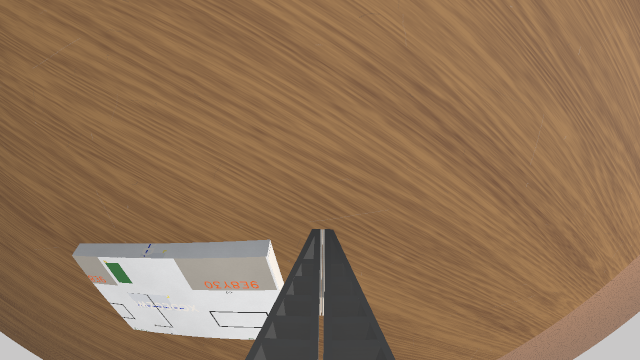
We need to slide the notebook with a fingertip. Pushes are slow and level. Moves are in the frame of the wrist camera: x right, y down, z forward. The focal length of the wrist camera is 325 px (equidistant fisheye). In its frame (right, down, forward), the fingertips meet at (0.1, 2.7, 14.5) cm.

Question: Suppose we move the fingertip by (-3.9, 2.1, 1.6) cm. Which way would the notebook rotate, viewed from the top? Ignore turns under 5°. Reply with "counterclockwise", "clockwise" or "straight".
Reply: straight
